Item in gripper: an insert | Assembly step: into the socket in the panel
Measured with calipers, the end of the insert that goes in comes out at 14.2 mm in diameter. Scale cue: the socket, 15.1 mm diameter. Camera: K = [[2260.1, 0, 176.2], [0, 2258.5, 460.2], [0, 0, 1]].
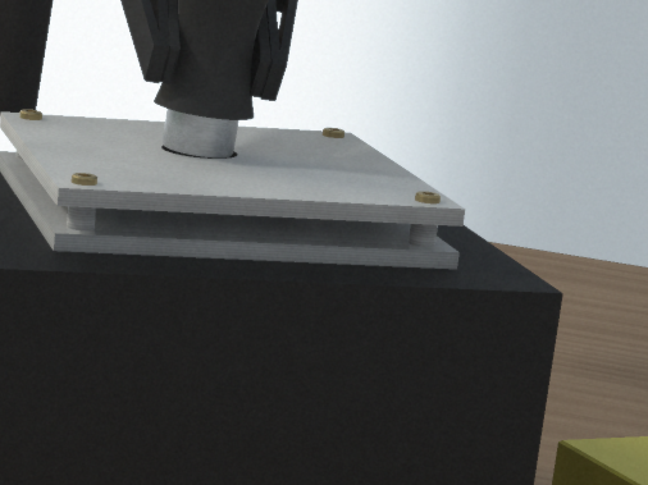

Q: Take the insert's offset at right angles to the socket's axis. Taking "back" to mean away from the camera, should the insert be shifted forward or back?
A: back
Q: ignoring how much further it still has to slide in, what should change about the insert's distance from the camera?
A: make it farther
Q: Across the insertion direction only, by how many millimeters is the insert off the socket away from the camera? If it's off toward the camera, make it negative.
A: -2.2 mm
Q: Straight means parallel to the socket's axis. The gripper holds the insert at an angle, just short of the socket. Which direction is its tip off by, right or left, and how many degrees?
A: Left, 4 degrees
